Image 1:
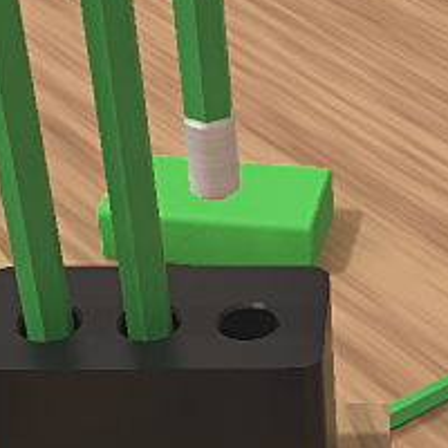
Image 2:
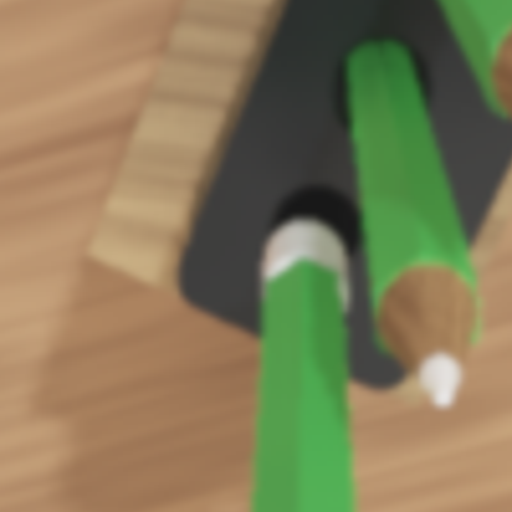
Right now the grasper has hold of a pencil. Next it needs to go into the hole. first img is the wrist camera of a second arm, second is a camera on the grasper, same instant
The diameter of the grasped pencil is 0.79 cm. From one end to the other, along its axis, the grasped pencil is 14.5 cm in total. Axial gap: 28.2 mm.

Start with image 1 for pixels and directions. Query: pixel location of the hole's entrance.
(248, 320)

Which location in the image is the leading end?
(216, 190)

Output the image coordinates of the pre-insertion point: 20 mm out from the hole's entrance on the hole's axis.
(240, 223)

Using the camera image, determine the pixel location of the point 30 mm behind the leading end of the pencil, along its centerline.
(200, 19)

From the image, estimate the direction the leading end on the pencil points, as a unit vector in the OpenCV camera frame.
[-0.06, 0.81, 0.58]

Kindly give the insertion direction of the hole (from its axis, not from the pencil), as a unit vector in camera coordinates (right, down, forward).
[-0.06, 0.81, 0.59]

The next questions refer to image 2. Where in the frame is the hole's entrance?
(316, 235)

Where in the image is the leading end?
(304, 261)

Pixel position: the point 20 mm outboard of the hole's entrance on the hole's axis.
(317, 279)

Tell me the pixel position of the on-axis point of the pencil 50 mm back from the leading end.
(305, 418)

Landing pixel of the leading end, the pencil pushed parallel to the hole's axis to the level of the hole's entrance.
(305, 200)

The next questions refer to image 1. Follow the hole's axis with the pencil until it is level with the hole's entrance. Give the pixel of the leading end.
(229, 330)

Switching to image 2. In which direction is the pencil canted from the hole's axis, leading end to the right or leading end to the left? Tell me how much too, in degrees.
Left, 0.1°

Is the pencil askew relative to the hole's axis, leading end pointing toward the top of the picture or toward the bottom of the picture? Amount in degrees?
0.0°

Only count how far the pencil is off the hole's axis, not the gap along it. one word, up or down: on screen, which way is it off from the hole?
up

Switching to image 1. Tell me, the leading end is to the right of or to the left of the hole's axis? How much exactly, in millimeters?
Left, 3.3 mm

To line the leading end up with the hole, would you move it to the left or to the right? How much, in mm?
Right, 3.3 mm
